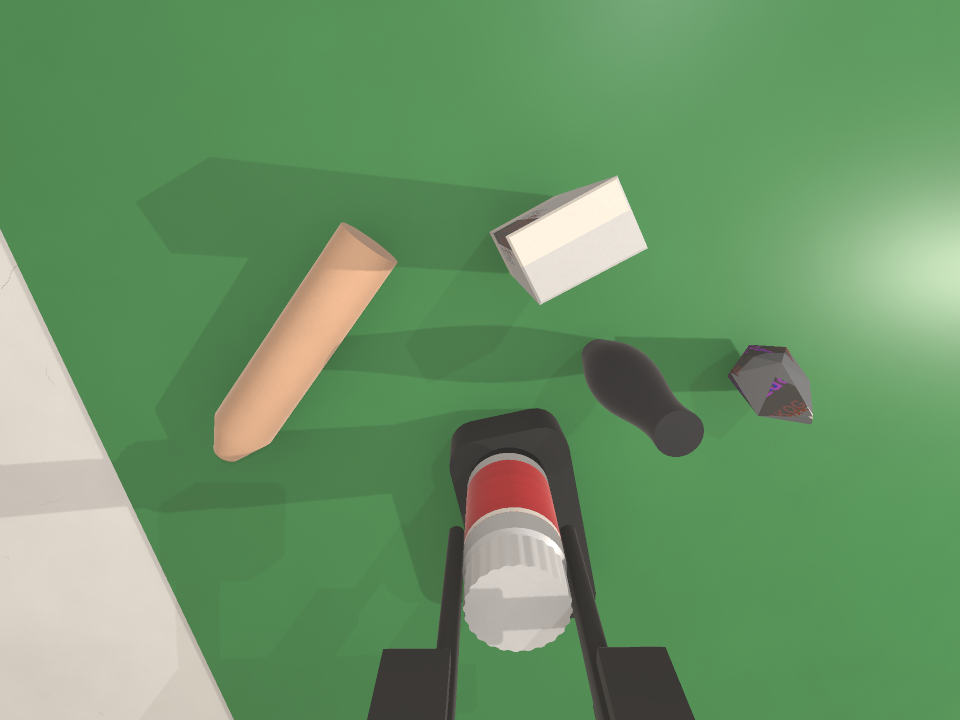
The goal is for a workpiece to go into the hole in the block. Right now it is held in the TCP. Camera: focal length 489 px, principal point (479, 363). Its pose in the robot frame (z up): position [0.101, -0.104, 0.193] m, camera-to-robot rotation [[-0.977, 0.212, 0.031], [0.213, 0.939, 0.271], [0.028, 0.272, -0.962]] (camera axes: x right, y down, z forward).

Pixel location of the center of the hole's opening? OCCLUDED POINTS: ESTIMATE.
(508, 484)

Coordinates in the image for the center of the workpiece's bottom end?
(507, 486)

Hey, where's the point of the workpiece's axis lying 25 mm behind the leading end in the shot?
(511, 527)

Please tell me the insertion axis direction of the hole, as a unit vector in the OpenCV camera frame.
[-0.03, -0.27, 0.96]

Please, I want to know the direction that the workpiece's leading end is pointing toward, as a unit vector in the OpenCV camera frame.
[0.01, -0.31, 0.95]

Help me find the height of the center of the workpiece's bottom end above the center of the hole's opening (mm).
7.0

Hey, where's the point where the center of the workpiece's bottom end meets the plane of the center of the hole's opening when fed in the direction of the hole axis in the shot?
(506, 477)

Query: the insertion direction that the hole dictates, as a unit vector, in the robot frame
[0.00, 0.00, -1.00]

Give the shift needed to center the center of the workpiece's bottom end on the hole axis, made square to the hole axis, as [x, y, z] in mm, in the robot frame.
[-0.1, 3.3, 0.0]

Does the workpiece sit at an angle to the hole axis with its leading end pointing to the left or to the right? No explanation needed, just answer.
right

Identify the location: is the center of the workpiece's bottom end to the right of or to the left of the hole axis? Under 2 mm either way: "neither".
neither

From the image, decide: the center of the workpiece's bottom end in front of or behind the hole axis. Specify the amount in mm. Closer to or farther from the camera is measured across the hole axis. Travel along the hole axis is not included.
3.3 mm in front

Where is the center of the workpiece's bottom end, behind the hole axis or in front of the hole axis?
in front

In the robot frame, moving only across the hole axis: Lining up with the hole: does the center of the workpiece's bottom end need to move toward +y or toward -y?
+y

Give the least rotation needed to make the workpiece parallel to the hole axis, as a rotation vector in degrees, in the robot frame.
[2, -3, 0]

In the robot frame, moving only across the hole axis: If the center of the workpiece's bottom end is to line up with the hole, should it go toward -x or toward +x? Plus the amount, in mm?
0.1 mm -x

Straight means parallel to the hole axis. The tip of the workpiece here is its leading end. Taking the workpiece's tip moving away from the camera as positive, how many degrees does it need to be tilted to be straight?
1.9°
